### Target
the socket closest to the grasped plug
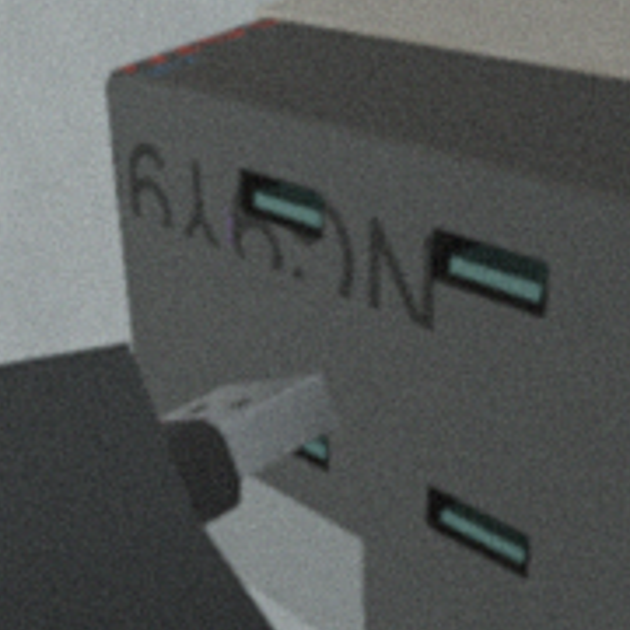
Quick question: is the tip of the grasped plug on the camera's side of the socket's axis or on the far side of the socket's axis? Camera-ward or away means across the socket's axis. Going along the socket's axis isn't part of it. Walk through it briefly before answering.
Leading end at (280, 404), socket at (487, 271)
Gap along the axis ≈ 22.3 mm
Pushed straight in, it lands at (488, 311)
Its miss has a component of 14.8 px away from the camera
Scale that way ≈ 8.64 px/mm
Offset = 14.8 / 8.64 = 1.7 mm
Final answer: Far side
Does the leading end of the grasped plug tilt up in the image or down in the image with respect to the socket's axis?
Up
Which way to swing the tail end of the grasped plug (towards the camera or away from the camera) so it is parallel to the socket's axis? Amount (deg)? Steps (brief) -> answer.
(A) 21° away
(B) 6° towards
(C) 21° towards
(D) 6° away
Leading end at (280, 404)
10 mm back along its center line: (188, 454)
If it were straight, that would be at (178, 449)
The difference has a component of 6.2 px towards the camera
At about 6.34 px/mm, that's 6.2 / 6.34 = 1.0 mm
Its tail end leans asin(1.0 / 10) = 6° that way, so its leading end points away from the camera
Final answer: D
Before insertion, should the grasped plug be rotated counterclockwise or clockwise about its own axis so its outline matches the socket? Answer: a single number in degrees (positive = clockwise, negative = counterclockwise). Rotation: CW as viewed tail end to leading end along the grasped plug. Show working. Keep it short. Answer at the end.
Across its leading end, its midline runs from (270, 378) to (289, 430)
Matched to the socket, that would run from (279, 379) to (281, 428)
So it's rolled about 23° counterclockwise
Final answer: 23
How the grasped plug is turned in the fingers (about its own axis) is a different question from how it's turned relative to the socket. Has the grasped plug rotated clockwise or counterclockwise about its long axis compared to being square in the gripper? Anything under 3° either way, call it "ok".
Counterclockwise
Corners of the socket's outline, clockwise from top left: (431, 226), (549, 262), (545, 320), (430, 279)
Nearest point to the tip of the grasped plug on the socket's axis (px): (275, 363)
